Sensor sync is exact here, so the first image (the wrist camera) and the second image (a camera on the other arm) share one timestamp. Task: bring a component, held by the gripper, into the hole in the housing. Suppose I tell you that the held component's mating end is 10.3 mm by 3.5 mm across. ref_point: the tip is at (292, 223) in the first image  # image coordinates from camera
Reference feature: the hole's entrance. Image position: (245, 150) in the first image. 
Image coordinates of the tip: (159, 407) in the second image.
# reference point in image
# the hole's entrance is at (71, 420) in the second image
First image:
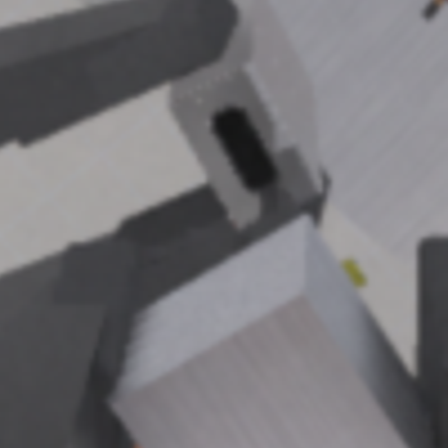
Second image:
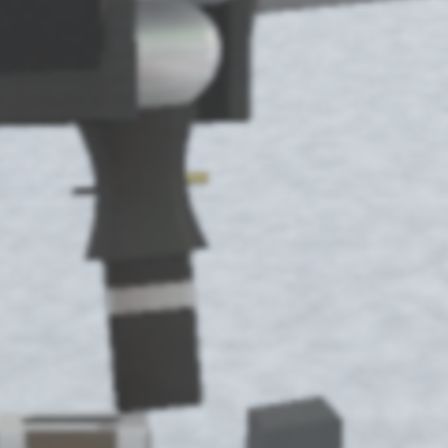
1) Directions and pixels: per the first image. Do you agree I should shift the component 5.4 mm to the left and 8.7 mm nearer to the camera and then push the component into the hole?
No. Swing the component's tail end 3.8° further from the camera, pivoting on its tip. Roll it 5.1° clockwise, as seen from its tail end. Then make that move, and guide it straight in.
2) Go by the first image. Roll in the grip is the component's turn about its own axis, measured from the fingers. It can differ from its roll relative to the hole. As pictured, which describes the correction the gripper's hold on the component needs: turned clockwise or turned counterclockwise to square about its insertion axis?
It needs to be turned clockwise.
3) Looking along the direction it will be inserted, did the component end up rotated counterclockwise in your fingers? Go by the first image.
Yes
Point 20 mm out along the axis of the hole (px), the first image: (243, 213)
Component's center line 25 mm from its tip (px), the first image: (288, 298)
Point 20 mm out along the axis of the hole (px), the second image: (67, 245)
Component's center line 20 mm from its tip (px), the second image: (144, 234)
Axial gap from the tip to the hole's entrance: 1.1 mm
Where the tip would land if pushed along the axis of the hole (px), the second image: (159, 416)
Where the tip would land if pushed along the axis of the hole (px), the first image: (292, 220)
